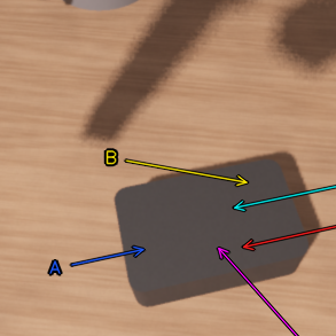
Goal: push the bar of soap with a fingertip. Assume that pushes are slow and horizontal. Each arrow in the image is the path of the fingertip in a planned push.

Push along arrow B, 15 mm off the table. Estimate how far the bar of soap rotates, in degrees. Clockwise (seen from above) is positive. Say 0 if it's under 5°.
17
